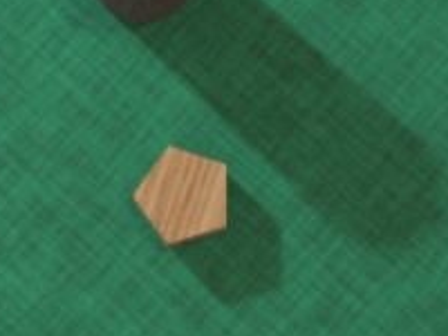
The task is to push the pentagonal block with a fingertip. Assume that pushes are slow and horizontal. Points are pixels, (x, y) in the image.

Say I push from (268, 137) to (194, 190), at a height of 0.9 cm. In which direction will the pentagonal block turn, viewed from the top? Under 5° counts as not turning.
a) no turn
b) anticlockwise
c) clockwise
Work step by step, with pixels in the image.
In the image, it goes mostly left.
The center of mass is at (184, 197).
The push's line passes through the center of mass.
Pushing left, through the center of mass, slides it with almost no turn.
Answer: a
